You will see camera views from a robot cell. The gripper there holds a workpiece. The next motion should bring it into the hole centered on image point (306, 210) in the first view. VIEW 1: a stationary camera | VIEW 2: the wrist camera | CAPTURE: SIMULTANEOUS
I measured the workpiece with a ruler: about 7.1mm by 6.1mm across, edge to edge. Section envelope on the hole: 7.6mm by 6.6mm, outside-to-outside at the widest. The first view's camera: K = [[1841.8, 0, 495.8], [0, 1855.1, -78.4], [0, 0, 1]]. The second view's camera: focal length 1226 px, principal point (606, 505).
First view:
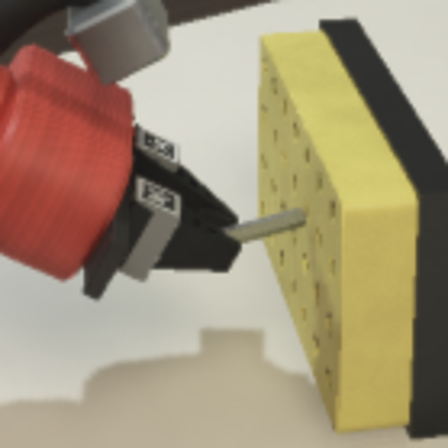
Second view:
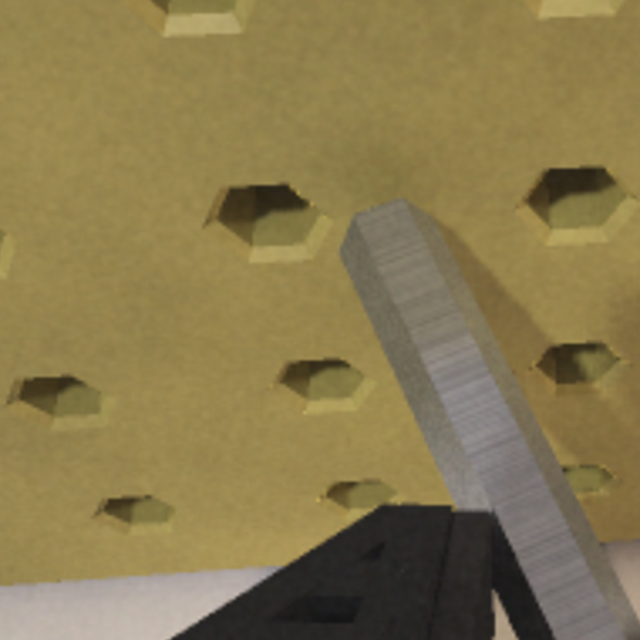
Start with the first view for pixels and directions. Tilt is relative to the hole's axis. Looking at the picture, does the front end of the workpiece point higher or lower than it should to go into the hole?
higher

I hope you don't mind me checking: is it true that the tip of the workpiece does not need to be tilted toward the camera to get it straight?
No

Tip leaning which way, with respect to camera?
Away from the camera.

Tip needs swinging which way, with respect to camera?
Toward the camera.

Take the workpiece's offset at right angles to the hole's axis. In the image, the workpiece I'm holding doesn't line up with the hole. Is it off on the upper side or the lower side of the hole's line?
lower

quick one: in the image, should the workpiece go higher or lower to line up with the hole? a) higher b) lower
a

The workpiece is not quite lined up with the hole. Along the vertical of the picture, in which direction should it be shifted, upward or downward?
Upward

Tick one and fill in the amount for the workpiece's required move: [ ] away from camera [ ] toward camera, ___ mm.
Away from camera, 9 mm
